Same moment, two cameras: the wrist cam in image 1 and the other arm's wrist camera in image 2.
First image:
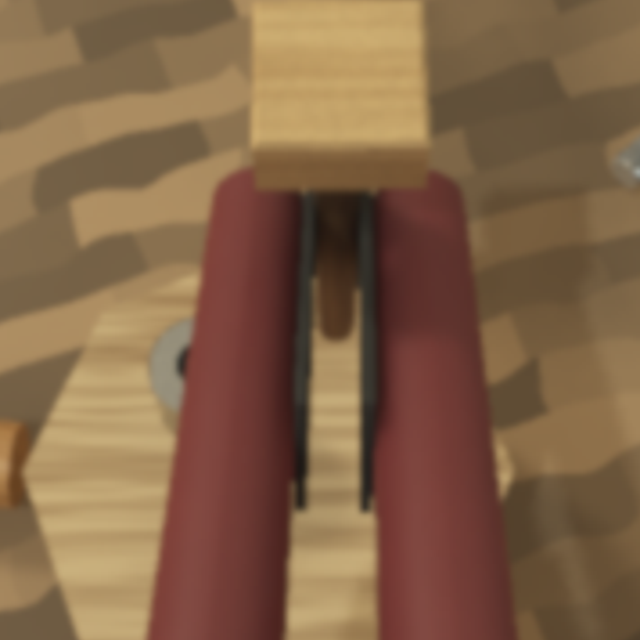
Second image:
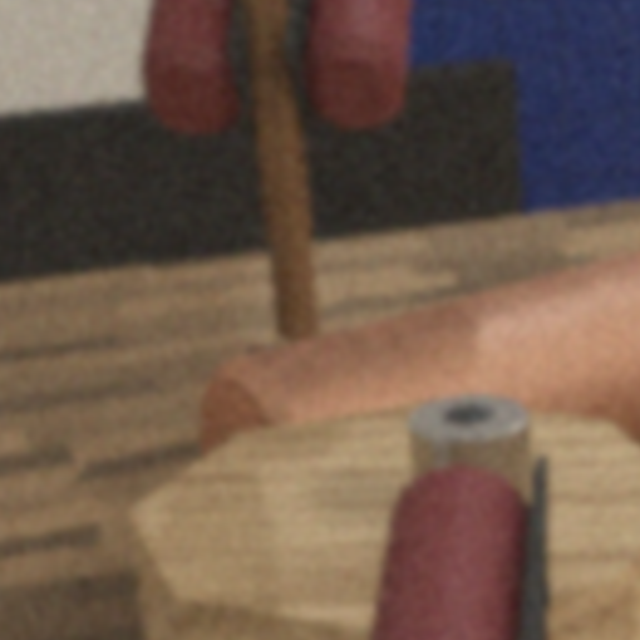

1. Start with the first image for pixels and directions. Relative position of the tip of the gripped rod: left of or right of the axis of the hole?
Right
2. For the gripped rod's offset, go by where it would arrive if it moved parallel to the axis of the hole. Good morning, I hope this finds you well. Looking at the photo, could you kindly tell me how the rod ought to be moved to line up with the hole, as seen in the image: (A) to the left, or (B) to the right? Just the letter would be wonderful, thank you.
A
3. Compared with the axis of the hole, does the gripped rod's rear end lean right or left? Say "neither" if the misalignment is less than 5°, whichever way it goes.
neither
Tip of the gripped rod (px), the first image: (336, 324)
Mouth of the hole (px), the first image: (199, 363)
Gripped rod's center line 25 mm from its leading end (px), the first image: (337, 229)
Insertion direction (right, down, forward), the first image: [0.02, 0.43, 0.90]
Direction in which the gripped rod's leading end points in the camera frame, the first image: [0.02, 0.43, 0.90]
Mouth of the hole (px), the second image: (468, 414)
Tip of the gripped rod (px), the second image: (298, 333)
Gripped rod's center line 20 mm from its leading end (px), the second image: (279, 139)
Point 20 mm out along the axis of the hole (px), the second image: (456, 227)
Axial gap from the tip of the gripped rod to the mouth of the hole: 10 mm
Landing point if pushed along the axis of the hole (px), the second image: (307, 424)
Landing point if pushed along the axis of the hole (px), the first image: (335, 355)
